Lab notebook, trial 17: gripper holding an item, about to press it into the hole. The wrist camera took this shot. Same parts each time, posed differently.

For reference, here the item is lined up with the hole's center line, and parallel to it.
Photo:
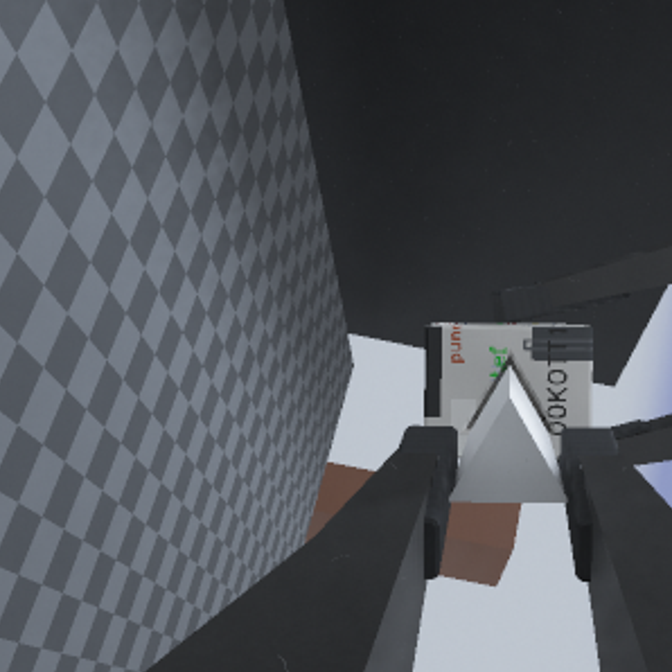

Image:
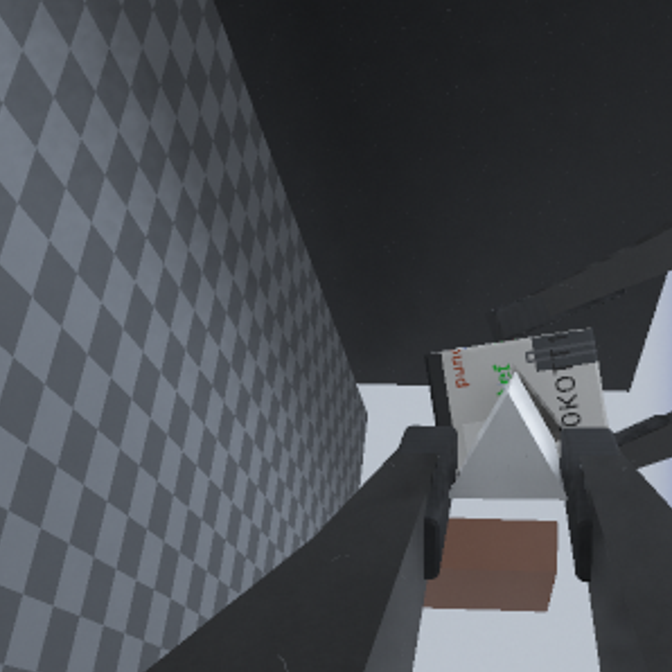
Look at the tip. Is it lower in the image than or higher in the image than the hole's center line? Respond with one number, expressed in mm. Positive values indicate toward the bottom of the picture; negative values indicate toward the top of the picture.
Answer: -1.8
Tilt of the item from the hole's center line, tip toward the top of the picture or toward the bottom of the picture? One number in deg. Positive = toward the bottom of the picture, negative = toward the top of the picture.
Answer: -0.1
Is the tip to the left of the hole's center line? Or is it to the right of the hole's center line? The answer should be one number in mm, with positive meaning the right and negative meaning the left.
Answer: -1.8
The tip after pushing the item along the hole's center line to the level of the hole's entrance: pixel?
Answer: (514, 413)
